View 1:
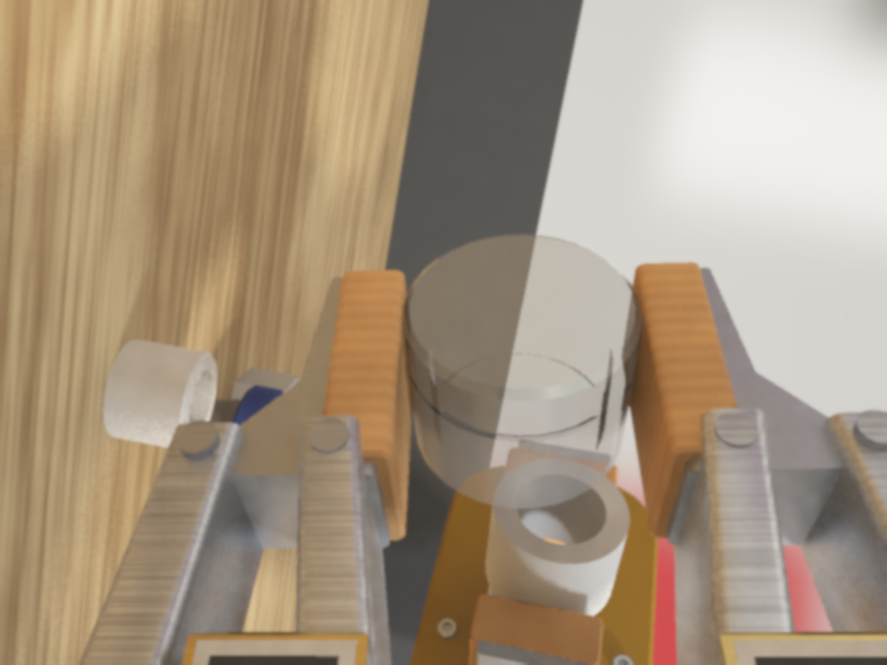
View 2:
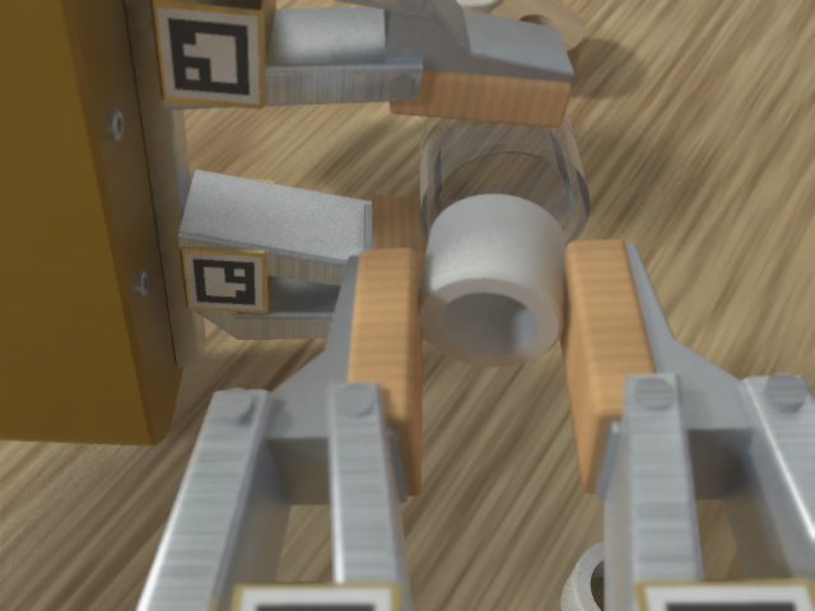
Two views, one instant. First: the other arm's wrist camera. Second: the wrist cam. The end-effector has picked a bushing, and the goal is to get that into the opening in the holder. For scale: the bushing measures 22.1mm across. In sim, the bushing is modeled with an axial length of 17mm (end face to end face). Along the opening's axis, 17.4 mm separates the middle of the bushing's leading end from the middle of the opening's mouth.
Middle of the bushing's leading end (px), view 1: [561, 508]
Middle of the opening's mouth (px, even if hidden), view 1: [518, 420]
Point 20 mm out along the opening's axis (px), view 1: [517, 495]
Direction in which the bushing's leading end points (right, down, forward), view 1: [0.04, -0.79, -0.61]
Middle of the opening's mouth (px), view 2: [504, 215]
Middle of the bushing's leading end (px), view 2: [496, 245]
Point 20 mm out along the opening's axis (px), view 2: [514, 289]
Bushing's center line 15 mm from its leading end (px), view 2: [488, 315]
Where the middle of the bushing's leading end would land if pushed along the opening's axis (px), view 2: [489, 182]
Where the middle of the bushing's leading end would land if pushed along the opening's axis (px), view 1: [566, 442]
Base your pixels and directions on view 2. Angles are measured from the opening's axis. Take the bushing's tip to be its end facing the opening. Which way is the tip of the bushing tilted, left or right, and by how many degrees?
Right, 9 degrees
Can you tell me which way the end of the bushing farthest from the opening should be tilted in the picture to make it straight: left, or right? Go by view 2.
Right
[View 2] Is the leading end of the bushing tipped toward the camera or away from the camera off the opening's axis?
Toward
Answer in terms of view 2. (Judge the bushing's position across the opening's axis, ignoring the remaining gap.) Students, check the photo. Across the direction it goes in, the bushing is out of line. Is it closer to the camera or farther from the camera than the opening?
Closer
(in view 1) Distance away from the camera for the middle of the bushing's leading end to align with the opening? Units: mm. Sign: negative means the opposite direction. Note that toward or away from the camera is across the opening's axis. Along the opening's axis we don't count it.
+3.6
